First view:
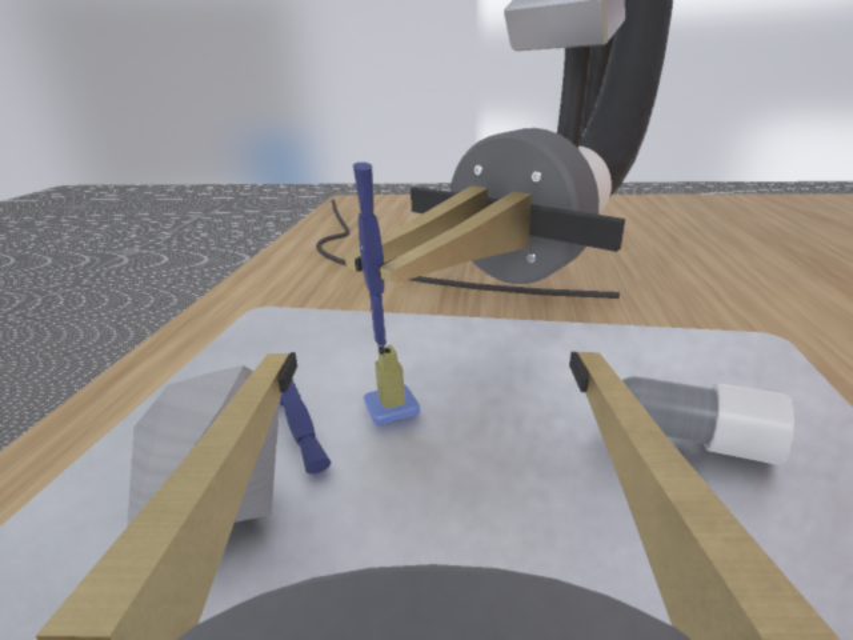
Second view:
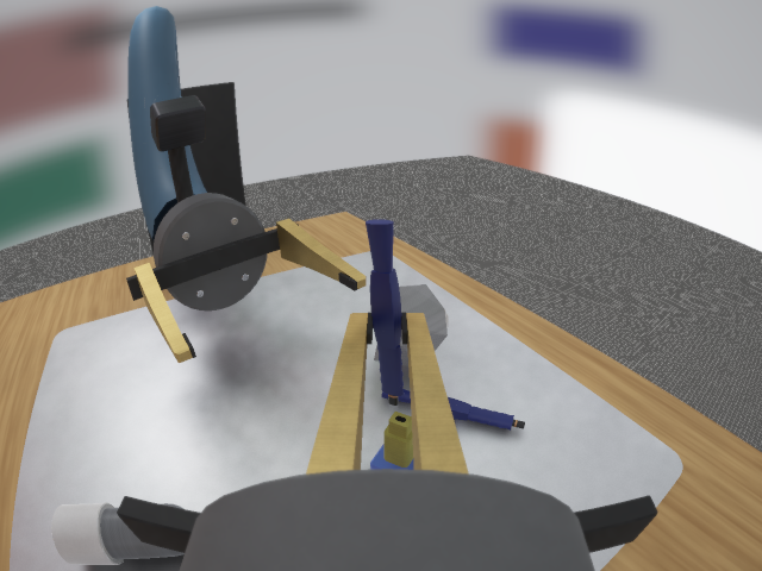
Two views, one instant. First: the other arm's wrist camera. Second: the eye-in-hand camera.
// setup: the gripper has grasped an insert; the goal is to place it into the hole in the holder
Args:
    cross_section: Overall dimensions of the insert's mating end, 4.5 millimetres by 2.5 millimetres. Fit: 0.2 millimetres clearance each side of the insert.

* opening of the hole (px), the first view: (387, 350)
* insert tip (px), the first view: (381, 351)
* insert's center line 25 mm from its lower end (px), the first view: (376, 302)
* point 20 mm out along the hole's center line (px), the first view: (384, 310)
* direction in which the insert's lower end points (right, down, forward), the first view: [0.03, 0.84, 0.54]
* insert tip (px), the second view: (393, 403)
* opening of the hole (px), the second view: (400, 419)
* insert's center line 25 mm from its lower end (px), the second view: (389, 356)
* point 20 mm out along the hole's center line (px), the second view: (401, 385)
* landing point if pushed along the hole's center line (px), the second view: (393, 408)
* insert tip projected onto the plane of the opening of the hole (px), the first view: (382, 358)
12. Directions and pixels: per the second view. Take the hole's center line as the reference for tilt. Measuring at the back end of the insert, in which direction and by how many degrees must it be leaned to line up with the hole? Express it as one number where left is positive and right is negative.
-4°
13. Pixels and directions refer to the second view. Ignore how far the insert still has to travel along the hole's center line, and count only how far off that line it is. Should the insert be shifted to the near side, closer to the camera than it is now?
Yes
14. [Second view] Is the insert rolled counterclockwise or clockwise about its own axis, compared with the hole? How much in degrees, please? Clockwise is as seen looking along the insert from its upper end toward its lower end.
Unclear from this view: probably between 12 degrees clockwise and 25 degrees counterclockwise. A closer look or another angle would help.
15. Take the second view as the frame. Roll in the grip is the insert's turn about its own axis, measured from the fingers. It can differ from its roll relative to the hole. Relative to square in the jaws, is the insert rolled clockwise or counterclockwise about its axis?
clockwise
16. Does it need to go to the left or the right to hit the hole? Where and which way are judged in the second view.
right
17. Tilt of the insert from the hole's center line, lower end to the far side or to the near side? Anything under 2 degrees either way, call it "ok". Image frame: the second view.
near side
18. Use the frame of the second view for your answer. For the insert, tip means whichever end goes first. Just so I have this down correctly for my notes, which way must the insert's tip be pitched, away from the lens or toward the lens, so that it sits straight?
Away
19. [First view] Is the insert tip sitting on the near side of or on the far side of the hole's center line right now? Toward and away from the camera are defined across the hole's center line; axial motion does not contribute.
near side
